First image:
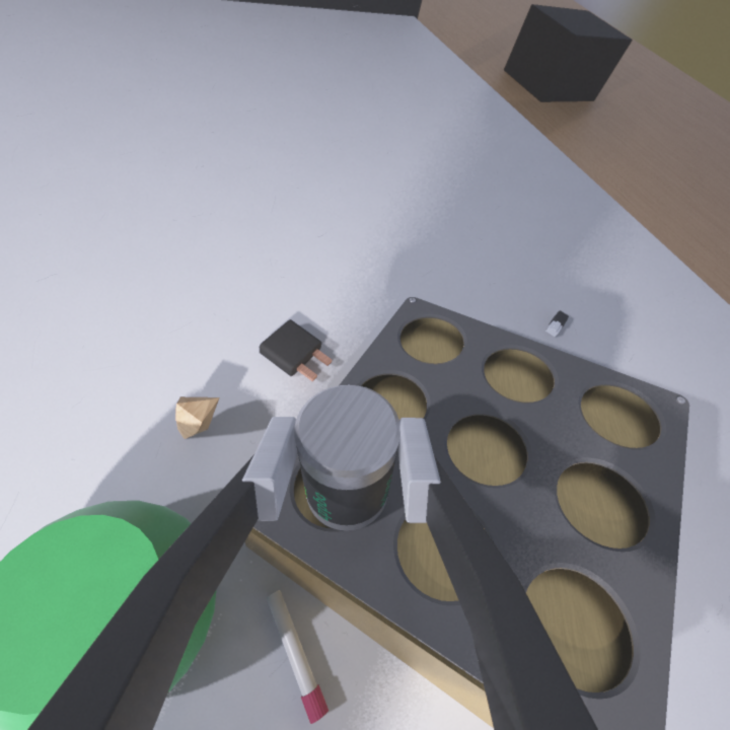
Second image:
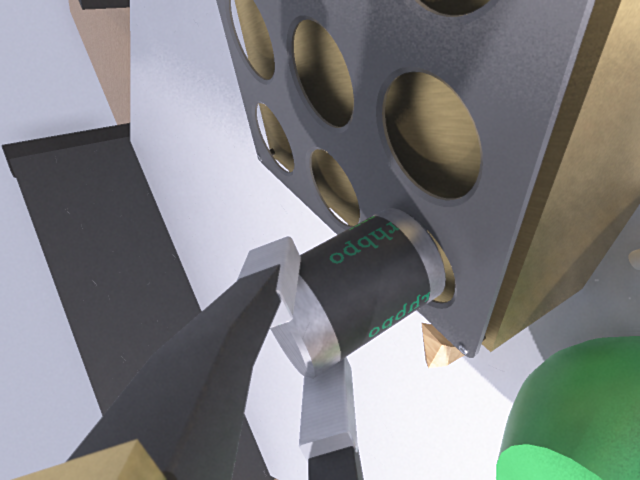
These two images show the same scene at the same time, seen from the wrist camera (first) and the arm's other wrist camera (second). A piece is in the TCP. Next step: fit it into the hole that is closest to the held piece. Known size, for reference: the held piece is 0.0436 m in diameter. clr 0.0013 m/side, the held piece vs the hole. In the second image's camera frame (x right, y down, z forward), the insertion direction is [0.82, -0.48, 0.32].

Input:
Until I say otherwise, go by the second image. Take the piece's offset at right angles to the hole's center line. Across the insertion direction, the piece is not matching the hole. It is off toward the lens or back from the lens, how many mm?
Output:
Toward the lens, 6.5 mm.

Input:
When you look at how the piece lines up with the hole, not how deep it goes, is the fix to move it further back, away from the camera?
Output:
Yes

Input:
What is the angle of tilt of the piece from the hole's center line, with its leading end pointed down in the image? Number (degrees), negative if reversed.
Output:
2

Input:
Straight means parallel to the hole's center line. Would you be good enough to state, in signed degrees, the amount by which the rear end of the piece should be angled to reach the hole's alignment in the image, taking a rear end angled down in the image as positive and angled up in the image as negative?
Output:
+2°
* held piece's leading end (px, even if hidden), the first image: [347, 489]
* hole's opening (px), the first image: [335, 484]
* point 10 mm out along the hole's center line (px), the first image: [334, 476]
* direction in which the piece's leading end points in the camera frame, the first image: [-0.04, 0.64, 0.77]
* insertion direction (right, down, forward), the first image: [0.00, 0.64, 0.77]
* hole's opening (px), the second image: [413, 260]
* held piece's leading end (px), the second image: [411, 251]
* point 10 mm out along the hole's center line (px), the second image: [397, 271]
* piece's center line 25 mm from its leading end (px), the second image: [366, 278]
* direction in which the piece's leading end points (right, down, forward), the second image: [0.83, -0.44, 0.34]
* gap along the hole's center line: 1.8 mm
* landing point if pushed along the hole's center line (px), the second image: [414, 249]
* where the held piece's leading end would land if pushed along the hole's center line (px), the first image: [347, 491]
